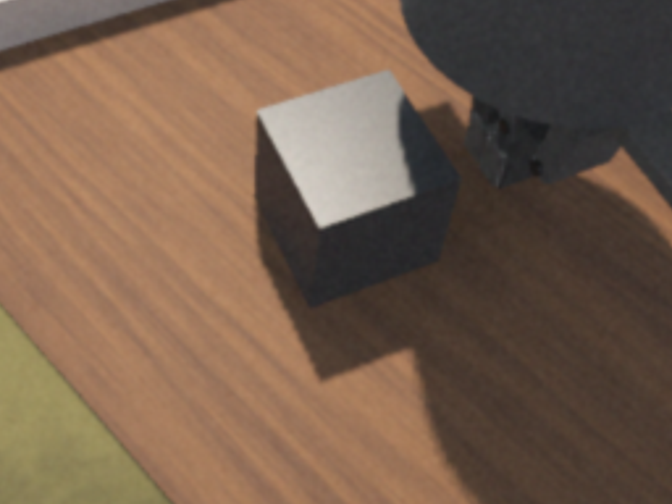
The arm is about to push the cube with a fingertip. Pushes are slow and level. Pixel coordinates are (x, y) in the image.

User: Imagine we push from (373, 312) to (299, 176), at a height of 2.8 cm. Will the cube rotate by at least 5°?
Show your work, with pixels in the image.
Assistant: In the image, it goes mostly up.
The center of mass is at (350, 187). Projected to the push's height, it's at (352, 170).
The push's line passes left of the center of mass.
Pushing up, left of the center of mass, turns it clockwise.
Answer: Yes
